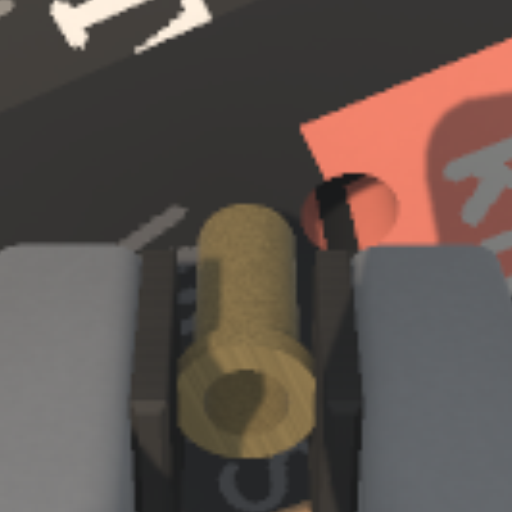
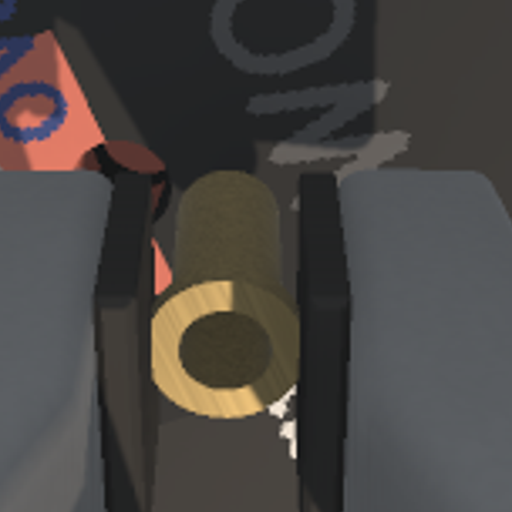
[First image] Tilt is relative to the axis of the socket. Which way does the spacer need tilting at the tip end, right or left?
Left
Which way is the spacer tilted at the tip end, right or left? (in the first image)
Right
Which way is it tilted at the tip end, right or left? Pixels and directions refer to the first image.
right
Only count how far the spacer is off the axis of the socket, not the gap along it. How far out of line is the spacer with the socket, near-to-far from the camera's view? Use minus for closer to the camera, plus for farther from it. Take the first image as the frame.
-2 mm
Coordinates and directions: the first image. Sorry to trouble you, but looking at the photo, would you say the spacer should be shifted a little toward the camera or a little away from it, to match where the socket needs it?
away
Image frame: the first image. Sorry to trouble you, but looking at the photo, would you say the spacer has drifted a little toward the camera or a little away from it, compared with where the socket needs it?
toward
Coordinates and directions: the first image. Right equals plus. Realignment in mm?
8 mm
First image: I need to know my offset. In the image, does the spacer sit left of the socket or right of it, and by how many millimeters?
Left of it, 8 mm
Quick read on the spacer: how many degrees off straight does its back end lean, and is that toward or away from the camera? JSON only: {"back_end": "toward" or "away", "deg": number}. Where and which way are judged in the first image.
{"back_end": "toward", "deg": 4}
